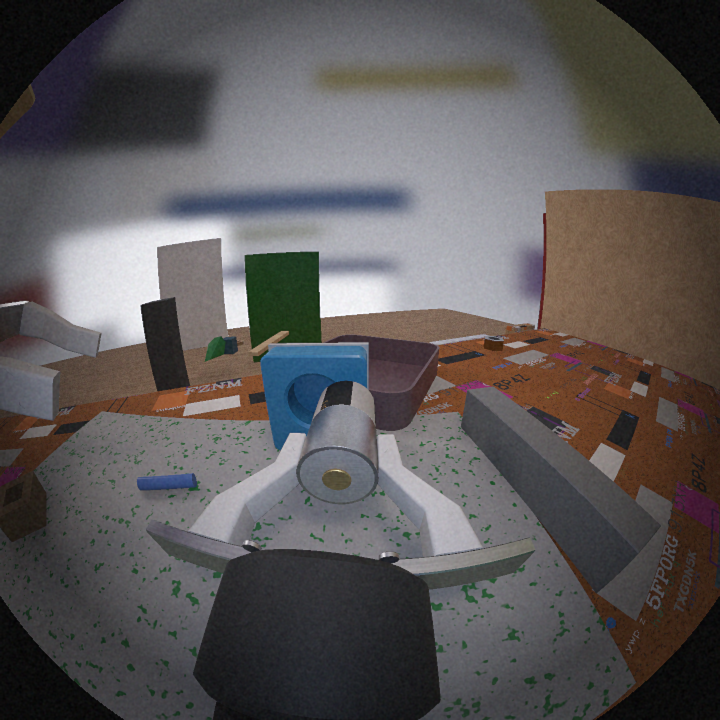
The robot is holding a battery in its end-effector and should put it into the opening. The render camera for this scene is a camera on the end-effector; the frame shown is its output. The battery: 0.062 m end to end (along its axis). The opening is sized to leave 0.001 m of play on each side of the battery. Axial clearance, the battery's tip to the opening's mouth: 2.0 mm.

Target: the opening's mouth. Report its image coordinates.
(314, 403)
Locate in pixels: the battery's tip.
(346, 406)
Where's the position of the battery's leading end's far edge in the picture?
(340, 428)
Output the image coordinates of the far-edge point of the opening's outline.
(309, 426)
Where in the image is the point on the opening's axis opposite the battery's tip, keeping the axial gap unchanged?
(314, 404)
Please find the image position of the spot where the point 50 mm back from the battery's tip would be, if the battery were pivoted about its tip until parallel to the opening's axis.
(339, 461)
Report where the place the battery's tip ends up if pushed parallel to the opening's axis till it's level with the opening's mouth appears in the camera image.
(347, 404)
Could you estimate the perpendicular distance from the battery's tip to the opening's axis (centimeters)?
1.96 cm
